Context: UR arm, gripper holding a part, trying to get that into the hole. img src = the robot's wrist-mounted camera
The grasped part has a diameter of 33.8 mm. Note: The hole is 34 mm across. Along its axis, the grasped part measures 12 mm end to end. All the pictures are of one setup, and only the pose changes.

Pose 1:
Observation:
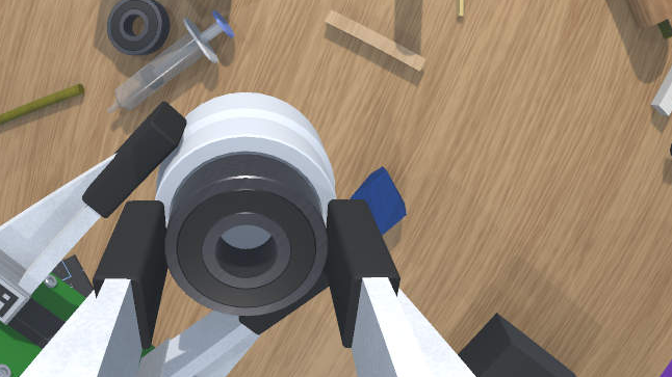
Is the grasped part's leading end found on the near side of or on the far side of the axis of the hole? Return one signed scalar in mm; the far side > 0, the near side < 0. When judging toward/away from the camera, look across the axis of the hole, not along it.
0
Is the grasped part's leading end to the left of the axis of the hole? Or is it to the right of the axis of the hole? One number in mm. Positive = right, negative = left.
0
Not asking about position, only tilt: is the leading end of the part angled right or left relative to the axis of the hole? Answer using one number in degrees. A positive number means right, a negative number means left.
0

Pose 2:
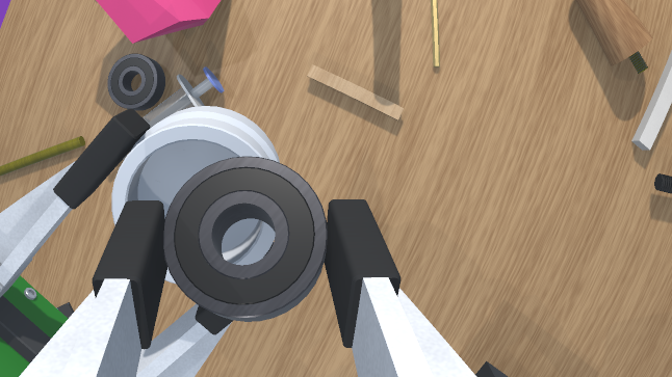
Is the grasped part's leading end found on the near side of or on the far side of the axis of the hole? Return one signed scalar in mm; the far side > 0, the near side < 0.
1
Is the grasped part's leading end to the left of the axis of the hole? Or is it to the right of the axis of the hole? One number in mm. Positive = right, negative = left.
15
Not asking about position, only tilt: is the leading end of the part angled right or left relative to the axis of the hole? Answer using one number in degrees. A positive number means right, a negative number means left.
13
